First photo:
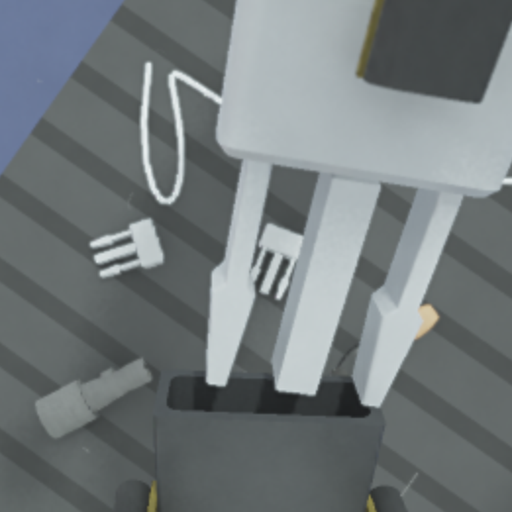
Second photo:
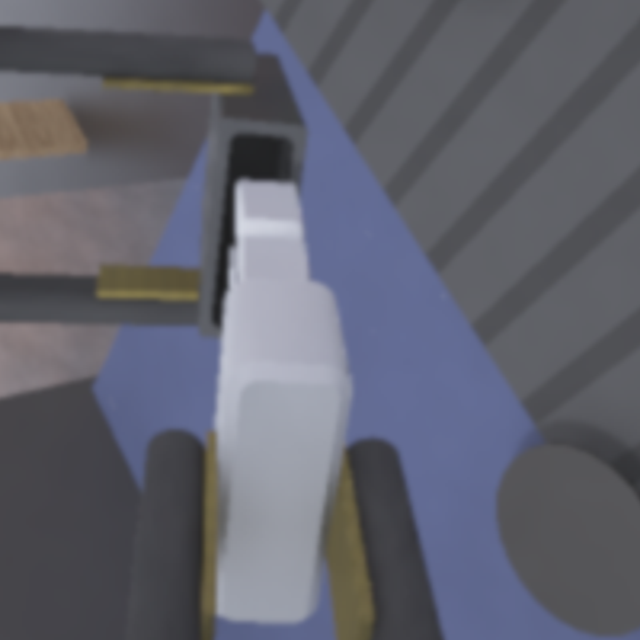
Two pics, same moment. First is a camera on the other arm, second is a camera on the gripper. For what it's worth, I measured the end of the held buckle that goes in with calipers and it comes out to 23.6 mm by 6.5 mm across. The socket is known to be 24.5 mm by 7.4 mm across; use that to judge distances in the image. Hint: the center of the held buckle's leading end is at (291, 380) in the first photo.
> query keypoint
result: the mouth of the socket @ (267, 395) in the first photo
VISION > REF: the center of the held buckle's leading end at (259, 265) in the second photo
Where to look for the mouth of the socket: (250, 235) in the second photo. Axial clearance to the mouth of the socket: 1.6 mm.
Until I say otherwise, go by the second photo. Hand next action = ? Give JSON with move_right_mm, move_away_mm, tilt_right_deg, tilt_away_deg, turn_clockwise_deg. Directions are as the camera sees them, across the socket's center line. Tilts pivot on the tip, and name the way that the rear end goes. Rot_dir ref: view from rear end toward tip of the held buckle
{"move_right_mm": -0.5, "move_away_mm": -3.2, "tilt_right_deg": 2, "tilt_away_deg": -8, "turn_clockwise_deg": 2}
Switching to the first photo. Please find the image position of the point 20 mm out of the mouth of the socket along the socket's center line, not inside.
(280, 240)
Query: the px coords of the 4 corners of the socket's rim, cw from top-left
(171, 375), (361, 382), (372, 418), (165, 409)
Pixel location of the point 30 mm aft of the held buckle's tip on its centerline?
(364, 124)
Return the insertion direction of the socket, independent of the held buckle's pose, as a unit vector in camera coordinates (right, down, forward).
[-0.01, 0.84, 0.55]
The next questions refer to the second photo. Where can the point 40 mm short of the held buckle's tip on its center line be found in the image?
(275, 510)
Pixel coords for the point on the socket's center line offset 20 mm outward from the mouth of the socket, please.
(258, 304)
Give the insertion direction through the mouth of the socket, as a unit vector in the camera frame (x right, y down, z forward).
[0.00, -0.35, 0.94]
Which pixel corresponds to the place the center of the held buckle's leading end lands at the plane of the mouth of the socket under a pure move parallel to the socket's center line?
(258, 260)
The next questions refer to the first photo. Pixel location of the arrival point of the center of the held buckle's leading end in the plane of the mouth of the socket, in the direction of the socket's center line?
(290, 391)
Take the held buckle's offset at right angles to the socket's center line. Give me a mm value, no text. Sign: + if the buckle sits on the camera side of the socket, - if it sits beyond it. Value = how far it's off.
-1.5
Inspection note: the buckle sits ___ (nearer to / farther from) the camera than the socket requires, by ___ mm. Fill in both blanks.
Farther from, 1.5 mm
